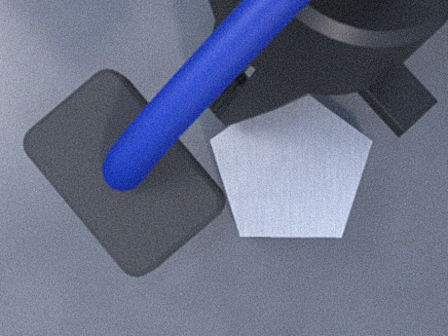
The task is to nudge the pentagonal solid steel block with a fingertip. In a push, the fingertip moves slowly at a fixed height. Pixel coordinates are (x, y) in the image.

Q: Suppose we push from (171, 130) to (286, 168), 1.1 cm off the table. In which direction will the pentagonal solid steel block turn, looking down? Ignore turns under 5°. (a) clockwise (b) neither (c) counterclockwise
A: b
